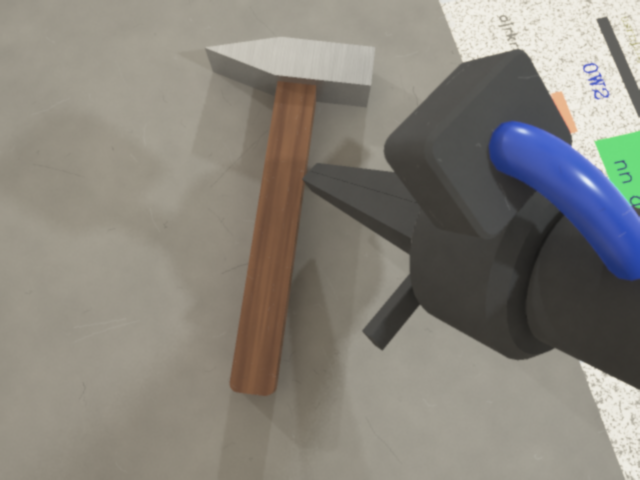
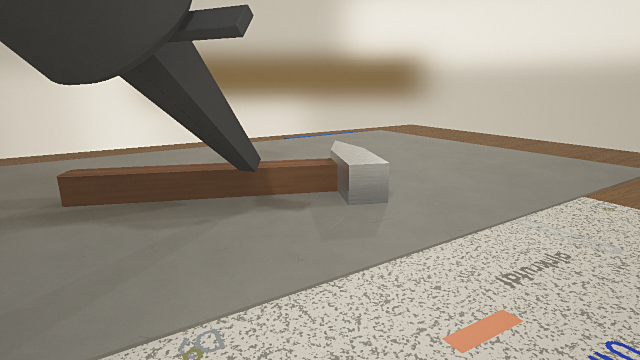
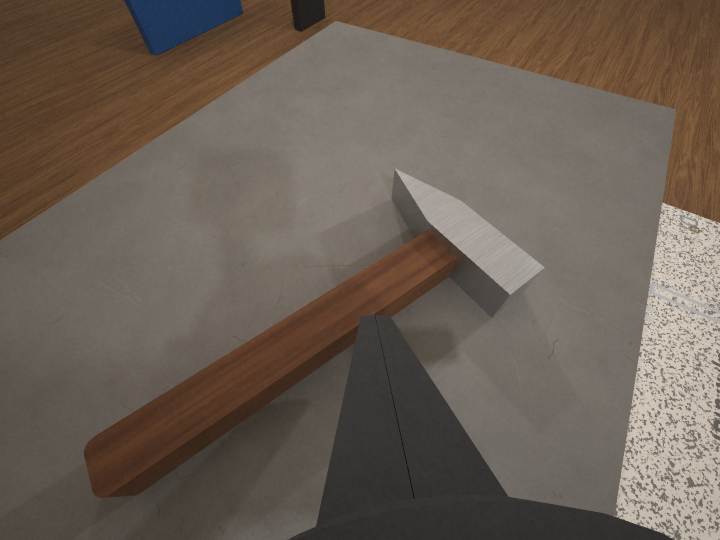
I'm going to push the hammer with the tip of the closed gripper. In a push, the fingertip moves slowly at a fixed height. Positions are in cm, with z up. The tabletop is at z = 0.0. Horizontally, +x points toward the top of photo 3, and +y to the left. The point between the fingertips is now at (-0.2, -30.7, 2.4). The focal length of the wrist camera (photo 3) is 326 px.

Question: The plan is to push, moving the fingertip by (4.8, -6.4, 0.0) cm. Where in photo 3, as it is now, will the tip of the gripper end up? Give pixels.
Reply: (482, 247)

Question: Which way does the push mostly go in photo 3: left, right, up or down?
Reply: right

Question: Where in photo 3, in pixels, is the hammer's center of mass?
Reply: (445, 252)

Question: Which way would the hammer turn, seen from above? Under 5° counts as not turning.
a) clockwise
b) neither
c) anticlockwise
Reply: c

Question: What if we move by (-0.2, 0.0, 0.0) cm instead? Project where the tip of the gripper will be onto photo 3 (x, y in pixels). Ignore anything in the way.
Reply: (375, 328)
